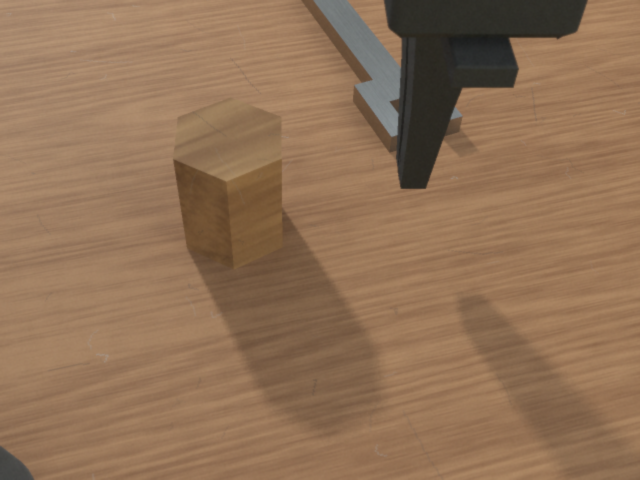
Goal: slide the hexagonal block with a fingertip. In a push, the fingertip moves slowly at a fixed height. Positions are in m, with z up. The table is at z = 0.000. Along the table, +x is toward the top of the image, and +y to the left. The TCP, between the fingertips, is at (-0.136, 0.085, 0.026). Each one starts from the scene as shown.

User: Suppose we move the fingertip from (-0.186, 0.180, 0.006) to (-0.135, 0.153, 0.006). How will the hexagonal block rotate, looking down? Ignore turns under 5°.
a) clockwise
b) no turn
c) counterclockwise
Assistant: a

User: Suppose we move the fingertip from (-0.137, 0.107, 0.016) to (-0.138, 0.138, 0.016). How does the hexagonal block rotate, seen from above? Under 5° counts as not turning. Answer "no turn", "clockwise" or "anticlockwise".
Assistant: no turn

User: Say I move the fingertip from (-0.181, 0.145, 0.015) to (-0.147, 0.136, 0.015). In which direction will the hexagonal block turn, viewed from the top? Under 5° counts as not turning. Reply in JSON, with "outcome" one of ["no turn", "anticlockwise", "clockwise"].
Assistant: {"outcome": "anticlockwise"}

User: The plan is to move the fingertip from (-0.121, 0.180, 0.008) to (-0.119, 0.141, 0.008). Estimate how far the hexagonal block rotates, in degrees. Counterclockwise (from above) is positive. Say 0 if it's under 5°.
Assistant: -40

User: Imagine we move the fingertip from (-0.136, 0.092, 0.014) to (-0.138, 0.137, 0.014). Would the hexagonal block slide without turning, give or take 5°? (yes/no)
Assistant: yes

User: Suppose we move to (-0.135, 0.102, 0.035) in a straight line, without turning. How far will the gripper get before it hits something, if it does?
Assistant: All the way

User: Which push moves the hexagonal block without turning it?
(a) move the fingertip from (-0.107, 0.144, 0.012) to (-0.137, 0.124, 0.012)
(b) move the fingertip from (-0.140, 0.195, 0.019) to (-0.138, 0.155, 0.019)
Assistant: (b)

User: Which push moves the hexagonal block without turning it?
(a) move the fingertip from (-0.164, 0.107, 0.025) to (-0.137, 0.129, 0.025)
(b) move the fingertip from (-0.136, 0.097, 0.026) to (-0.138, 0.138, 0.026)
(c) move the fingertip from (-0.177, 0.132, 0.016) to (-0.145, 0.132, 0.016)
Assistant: (b)

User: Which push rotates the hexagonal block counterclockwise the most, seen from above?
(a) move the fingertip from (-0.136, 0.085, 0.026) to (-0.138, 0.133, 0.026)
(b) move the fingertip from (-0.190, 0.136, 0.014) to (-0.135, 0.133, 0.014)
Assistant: (b)

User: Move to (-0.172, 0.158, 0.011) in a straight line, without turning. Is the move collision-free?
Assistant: No.
